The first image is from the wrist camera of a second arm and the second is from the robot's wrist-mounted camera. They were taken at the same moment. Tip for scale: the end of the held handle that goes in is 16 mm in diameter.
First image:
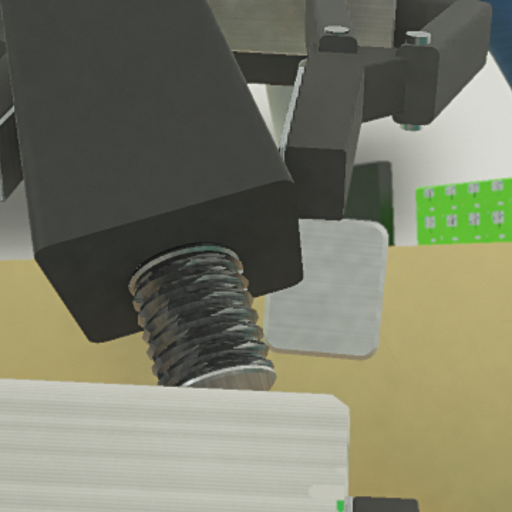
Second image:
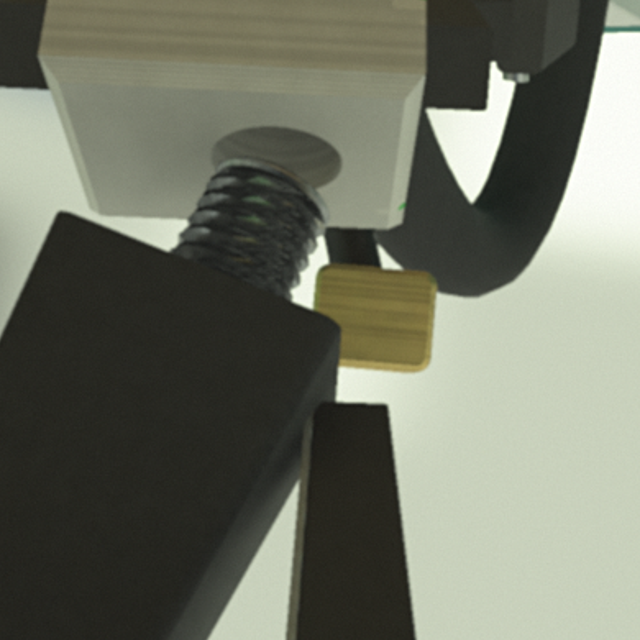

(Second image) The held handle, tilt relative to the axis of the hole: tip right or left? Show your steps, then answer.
Tip at x=274, y=192
50 mm back along its center line: x=81, y=566
If it were straight, that would be at x=246, y=603
The difference has a component of 168.9 px left
At about 9.45 px/mm, that's 168.9 / 9.45 = 17.9 mm
Its tail end leans asin(17.9 / 50) = 21° that way, so its tip points right
Final answer: Right
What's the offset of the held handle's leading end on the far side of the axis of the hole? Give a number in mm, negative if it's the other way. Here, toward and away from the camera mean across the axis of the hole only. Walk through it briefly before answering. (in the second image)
The second image: tip at x=274, y=192, hole at x=276, y=161
The first image: tip at x=221, y=396, hole at x=218, y=428
Let g be the gap along the axis, d the offset away from the second image's camera, and s the offset to the right in the second image
s ≈ 0.0 mm
In the second image it looks 3.8 mm out along the axis: 0.86 g + 0.51 d = 3.8
In the first image it looks 4.3 mm out along the axis: 0.96 g + 0.26 d + 0.05 s = 4.3
Solving: g = 4.5 mm, d = -0.2 mm
Final answer: -0.2
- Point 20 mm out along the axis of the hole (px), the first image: x=231, y=288
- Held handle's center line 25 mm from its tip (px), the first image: x=173, y=233
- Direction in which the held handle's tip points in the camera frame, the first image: [0.32, 0.90, -0.31]
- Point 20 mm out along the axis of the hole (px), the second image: x=266, y=307
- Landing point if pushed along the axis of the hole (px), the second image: x=276, y=161
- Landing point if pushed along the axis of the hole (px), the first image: x=218, y=428
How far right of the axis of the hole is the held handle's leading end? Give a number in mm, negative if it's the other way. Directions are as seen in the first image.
0.0
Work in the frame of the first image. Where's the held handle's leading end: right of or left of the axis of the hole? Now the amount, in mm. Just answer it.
0.0 mm
